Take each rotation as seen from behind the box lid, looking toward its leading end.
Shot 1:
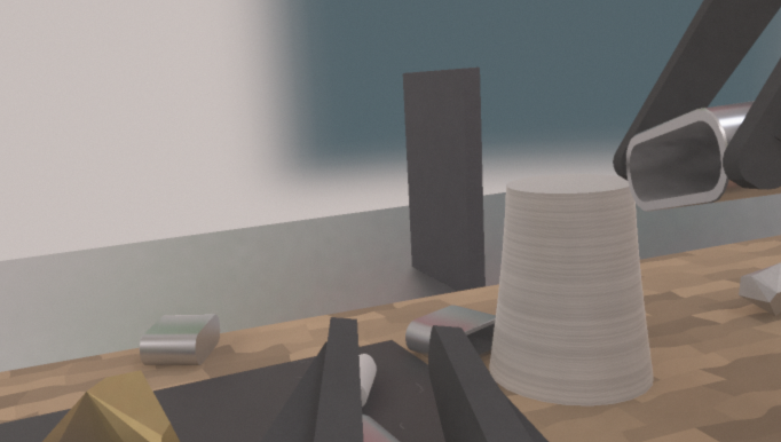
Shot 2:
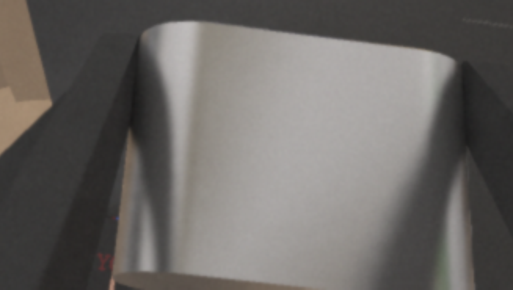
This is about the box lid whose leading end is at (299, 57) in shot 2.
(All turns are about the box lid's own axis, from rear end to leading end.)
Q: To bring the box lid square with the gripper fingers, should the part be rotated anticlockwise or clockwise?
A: anticlockwise

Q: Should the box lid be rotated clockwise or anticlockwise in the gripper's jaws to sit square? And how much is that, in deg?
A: anticlockwise, 7 deg

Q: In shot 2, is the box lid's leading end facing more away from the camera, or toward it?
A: away
